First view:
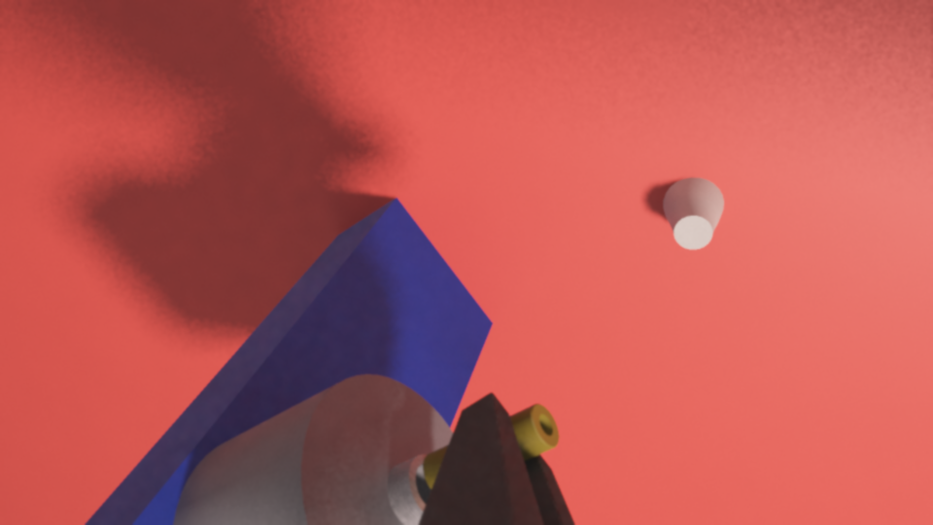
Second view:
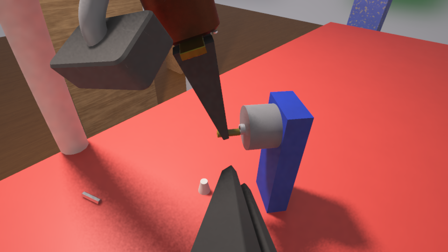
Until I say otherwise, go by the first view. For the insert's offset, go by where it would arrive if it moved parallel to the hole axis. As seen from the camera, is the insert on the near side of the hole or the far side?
far
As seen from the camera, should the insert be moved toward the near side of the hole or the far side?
near
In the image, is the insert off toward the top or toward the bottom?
Top
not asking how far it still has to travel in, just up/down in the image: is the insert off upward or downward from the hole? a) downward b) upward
b
